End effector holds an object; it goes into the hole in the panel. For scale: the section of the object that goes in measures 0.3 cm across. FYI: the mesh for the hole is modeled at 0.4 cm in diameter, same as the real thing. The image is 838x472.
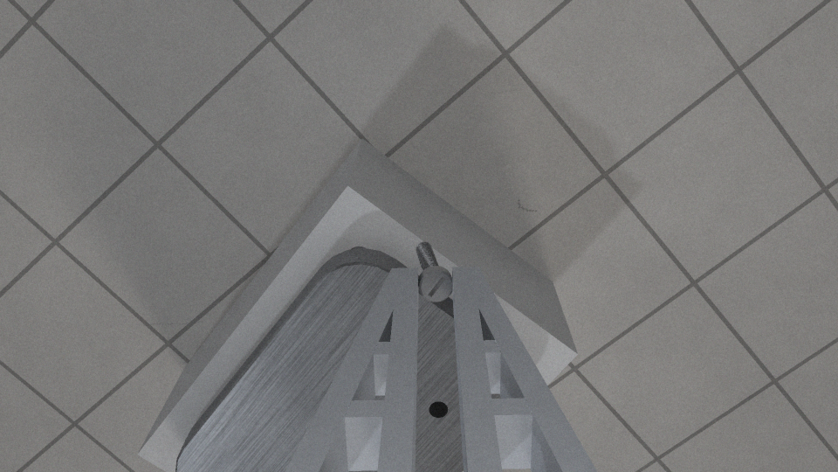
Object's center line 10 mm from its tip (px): (431, 269)
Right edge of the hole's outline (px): (448, 409)
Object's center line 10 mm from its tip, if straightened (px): (423, 270)
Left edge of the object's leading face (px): (415, 249)
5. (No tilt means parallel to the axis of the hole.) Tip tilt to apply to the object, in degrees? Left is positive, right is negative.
-7°
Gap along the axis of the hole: 7 mm
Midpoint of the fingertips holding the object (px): (435, 279)
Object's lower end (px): (423, 248)
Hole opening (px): (438, 409)
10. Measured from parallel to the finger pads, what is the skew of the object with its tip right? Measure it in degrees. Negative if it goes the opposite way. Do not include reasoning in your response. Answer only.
-7
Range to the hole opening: 17.2 cm
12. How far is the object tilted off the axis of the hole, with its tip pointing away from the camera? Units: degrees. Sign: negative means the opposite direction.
+1
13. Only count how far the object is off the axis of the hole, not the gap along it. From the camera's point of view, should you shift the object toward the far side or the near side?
The far side
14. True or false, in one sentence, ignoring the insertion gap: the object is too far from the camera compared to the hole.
False, it is not too far from the camera.
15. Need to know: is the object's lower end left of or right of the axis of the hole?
Left
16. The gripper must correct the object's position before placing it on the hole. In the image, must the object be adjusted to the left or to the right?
To the right
